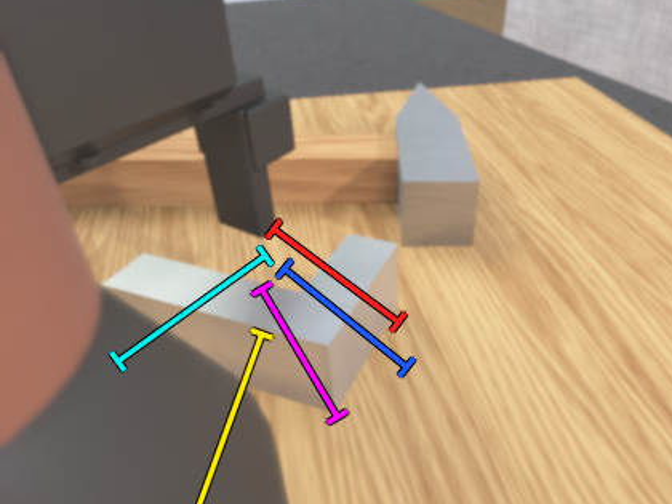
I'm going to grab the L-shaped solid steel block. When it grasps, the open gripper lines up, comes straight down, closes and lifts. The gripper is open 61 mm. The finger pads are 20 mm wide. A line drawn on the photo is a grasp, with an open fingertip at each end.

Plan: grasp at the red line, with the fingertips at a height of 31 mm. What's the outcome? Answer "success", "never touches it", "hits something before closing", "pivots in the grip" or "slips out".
never touches it
